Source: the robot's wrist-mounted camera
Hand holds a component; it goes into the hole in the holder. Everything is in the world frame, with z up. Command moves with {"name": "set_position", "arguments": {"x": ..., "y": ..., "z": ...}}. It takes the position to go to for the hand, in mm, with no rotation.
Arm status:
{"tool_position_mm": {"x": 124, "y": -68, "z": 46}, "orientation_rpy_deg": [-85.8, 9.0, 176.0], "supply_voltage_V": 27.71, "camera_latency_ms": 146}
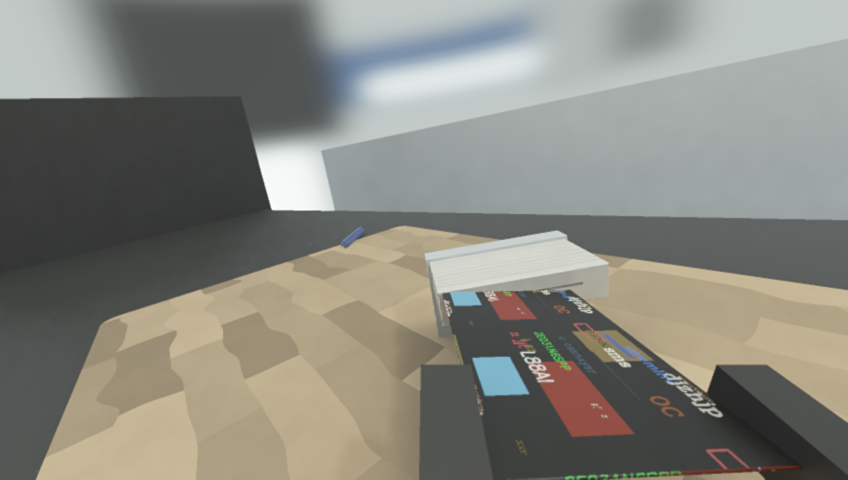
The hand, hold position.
{"name": "set_position", "arguments": {"x": 124, "y": -68, "z": 46}}
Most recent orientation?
[-85.8, 9.0, 176.0]
